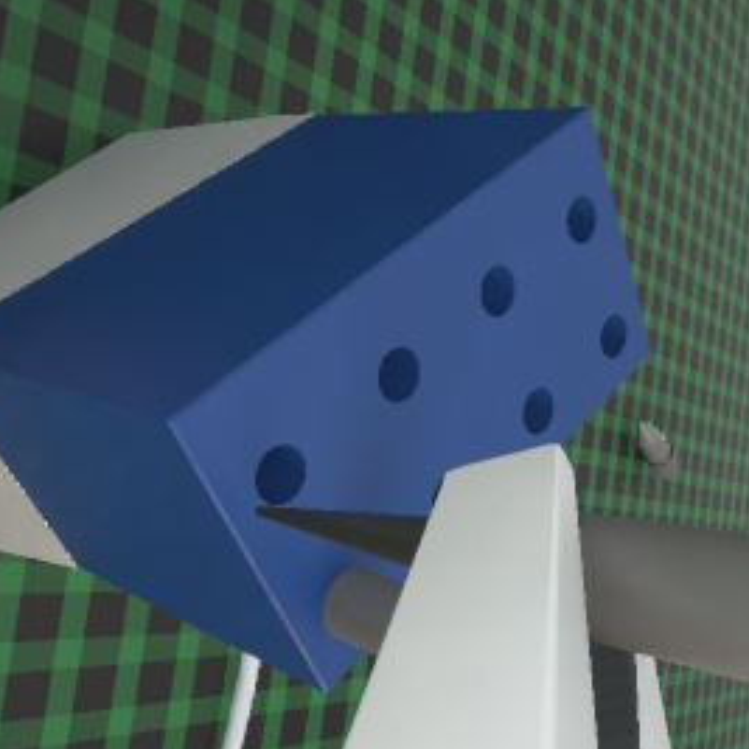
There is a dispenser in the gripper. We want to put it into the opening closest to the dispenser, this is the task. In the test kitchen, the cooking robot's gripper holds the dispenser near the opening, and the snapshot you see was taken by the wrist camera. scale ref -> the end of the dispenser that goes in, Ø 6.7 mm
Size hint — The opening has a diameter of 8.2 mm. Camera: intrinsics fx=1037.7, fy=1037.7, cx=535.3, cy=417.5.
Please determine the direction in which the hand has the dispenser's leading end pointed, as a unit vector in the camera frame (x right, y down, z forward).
[-0.67, -0.02, 0.74]
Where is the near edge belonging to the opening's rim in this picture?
[257, 466]
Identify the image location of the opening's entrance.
[281, 475]
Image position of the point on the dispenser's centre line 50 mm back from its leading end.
[515, 561]
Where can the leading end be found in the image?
[259, 511]
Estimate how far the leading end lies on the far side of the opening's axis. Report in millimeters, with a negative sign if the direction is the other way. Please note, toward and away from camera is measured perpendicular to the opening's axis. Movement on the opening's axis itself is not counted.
-3.2
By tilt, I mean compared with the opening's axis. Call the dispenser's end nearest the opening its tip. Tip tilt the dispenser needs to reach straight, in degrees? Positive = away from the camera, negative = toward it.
-11°
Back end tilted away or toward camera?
toward
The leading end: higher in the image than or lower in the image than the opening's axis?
lower
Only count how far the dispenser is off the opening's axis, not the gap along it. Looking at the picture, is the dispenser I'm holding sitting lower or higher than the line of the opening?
lower
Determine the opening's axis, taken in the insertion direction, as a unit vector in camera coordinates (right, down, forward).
[-0.77, -0.16, 0.62]
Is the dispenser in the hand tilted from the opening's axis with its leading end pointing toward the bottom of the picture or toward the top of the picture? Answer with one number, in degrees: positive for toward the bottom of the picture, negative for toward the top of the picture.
+5
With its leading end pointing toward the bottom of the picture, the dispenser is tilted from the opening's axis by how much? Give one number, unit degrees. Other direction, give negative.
+5
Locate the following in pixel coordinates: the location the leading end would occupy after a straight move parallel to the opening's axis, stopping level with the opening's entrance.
[248, 507]
